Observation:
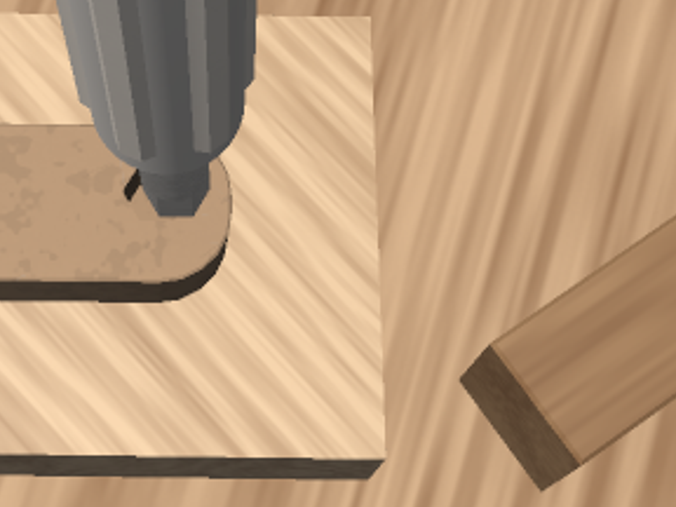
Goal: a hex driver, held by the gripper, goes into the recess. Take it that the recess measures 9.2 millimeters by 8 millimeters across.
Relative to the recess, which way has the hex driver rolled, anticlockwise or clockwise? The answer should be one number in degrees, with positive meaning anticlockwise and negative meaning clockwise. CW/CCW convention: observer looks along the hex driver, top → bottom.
0.0

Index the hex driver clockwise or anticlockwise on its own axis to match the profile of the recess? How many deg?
0.0 degrees

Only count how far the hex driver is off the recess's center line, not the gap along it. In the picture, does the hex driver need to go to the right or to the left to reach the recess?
It needs to go to the left.

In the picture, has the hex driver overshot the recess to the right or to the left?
It has overshot to the right.

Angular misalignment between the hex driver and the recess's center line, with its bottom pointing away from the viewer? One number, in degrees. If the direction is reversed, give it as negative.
0.2

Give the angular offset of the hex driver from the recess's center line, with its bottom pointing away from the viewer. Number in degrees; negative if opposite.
0.2

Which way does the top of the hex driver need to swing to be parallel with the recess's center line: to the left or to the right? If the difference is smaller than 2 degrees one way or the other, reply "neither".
Right

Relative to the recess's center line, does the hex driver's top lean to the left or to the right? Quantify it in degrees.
2.8 degrees left

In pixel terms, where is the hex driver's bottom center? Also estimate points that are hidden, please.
(176, 189)

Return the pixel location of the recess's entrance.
(156, 191)

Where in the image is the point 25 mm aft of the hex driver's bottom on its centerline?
(170, 131)

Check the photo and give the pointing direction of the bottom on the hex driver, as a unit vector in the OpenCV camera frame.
[0.06, 0.34, 0.94]

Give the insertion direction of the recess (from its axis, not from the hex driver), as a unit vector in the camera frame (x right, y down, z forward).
[0.01, 0.34, 0.94]

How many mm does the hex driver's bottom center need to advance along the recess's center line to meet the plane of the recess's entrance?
1.6 mm

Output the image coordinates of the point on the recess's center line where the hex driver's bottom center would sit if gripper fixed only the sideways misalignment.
(157, 188)

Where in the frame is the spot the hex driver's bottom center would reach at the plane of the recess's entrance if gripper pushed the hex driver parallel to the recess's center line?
(176, 193)
